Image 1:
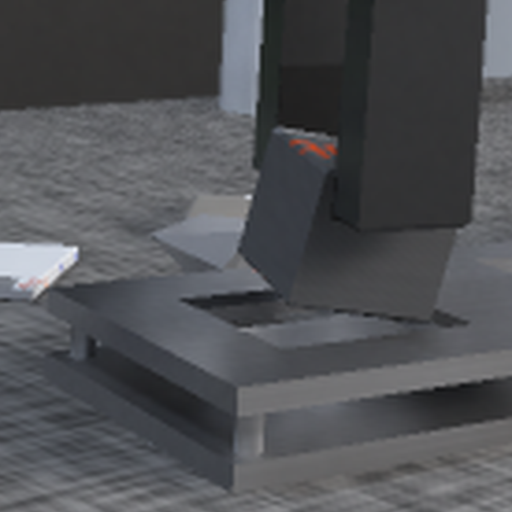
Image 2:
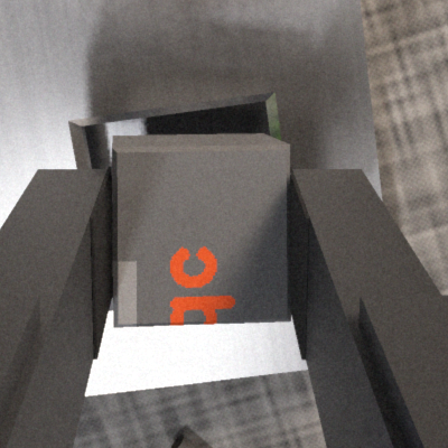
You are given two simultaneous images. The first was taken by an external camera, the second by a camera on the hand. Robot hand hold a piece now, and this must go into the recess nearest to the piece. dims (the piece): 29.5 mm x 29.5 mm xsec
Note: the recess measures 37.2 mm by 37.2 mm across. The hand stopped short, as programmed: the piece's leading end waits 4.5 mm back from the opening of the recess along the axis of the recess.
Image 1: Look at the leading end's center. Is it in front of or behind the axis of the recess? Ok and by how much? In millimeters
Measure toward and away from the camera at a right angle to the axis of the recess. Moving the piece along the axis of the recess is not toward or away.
In front, 0.4 mm
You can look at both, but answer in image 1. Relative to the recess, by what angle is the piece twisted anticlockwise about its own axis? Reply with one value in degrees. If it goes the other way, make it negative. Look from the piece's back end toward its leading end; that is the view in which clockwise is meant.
-8
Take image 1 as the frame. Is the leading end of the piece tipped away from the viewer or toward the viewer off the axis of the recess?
Away
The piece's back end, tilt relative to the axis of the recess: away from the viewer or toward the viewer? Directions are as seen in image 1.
Toward
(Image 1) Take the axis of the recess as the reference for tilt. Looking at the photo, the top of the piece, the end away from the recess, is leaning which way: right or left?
right
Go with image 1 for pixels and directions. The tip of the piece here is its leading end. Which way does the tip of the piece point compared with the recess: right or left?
Left
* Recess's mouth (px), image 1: (324, 311)
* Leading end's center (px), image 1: (331, 289)
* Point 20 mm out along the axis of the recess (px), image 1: (330, 209)
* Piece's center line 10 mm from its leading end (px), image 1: (345, 240)
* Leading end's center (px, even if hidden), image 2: (189, 209)
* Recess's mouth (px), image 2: (186, 205)
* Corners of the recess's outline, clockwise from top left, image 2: (79, 128), (266, 103), (290, 279), (110, 302)
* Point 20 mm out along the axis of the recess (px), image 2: (181, 244)
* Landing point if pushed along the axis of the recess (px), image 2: (190, 201)
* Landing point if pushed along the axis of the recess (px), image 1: (330, 312)
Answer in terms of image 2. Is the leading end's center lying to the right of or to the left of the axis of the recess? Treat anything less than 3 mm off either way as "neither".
neither
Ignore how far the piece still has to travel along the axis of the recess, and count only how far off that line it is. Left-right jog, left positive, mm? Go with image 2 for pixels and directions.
0.7 mm
